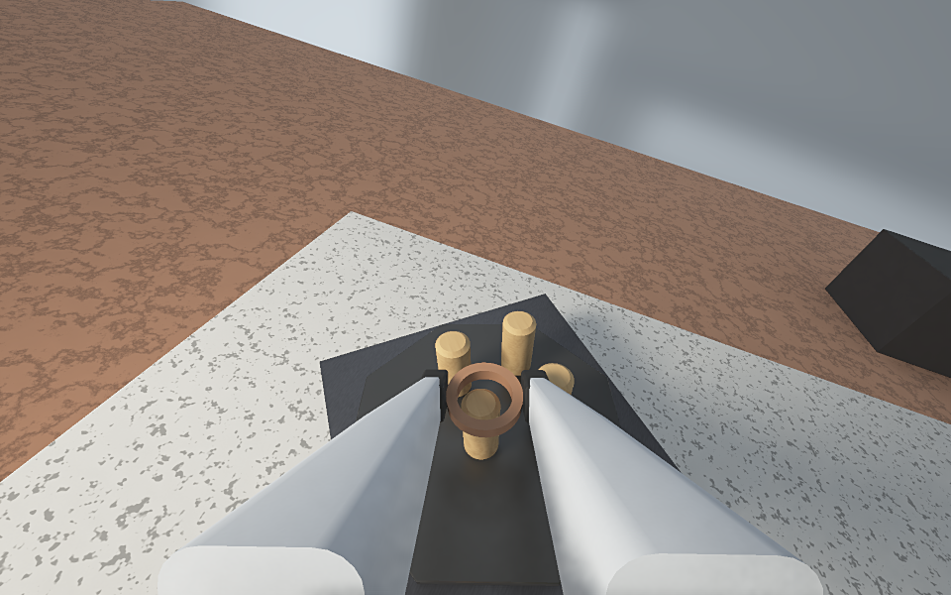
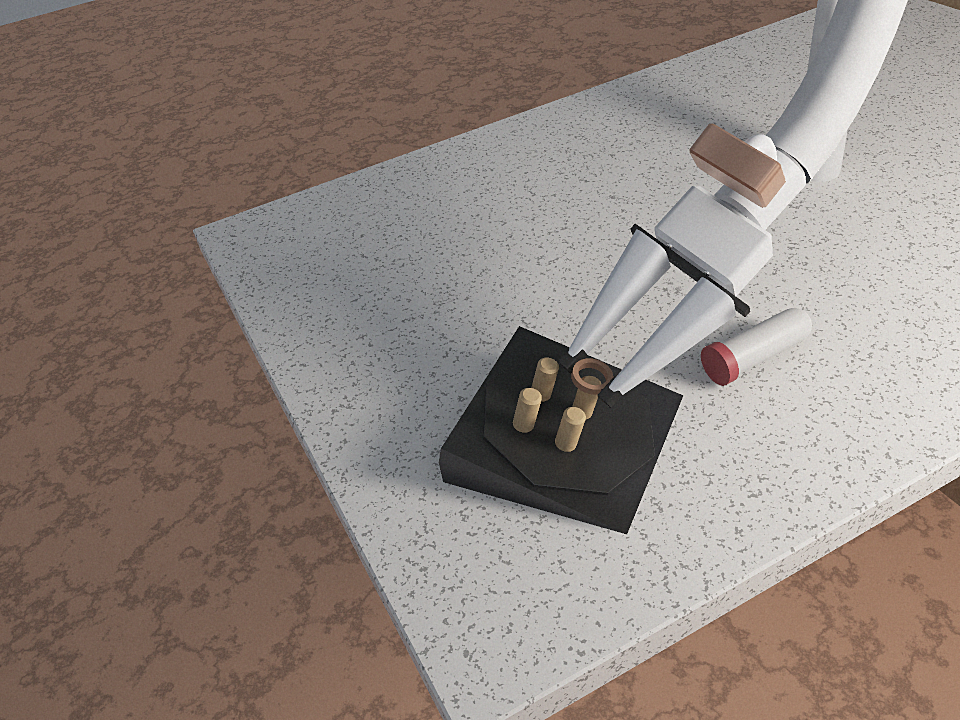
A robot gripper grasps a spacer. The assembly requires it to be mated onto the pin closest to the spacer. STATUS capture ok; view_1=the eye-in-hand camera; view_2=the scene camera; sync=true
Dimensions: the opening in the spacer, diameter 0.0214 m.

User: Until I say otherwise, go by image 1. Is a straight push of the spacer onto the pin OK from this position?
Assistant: Yes. It's lined up and straight, so slide it straight on.
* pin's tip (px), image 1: [480, 402]
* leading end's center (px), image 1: [484, 402]
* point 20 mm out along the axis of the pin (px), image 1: [480, 373]
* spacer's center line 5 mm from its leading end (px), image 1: [484, 395]
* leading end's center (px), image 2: [591, 379]
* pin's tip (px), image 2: [591, 382]
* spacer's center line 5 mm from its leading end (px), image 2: [592, 374]
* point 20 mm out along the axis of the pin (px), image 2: [597, 363]
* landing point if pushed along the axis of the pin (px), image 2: [590, 380]
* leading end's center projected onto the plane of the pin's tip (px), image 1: [484, 404]
